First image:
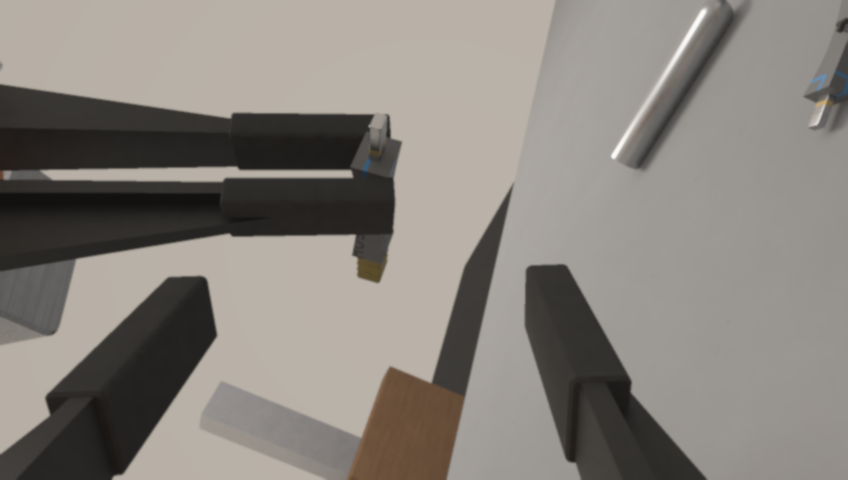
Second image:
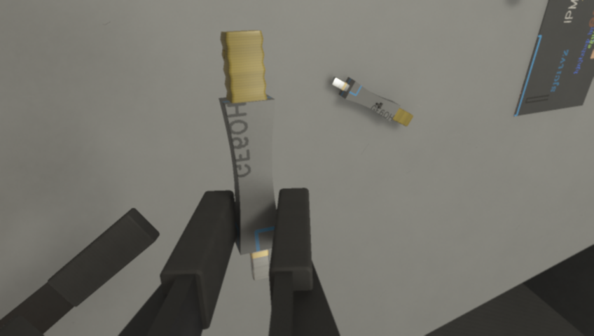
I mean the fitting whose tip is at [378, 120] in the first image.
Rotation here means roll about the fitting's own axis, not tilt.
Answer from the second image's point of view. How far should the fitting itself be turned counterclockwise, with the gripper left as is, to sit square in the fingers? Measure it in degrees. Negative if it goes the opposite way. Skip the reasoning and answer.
-20
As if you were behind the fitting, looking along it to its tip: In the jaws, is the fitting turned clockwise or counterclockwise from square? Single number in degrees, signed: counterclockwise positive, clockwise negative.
20
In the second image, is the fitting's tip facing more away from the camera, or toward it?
Away
